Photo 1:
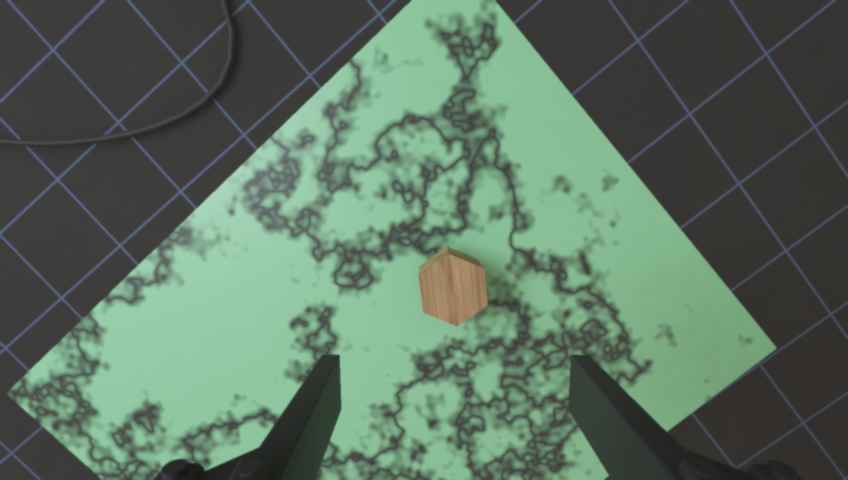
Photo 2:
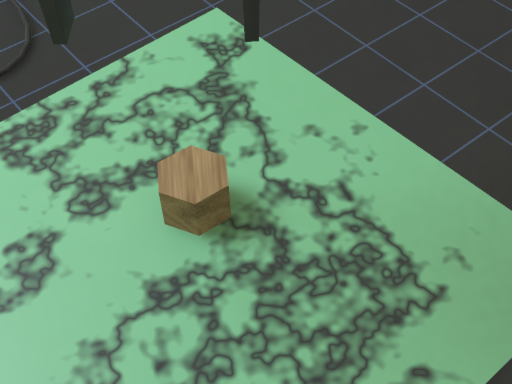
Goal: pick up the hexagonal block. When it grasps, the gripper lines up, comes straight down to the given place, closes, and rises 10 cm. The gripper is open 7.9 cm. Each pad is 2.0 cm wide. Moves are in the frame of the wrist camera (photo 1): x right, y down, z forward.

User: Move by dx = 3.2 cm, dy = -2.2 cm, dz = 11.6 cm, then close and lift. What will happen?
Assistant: A finger hits the hexagonal block on the way in.

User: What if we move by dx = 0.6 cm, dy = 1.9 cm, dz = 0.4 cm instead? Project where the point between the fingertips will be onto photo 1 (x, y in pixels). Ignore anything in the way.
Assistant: (470, 430)

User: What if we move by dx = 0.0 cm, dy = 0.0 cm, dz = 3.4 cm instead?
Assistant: (448, 354)
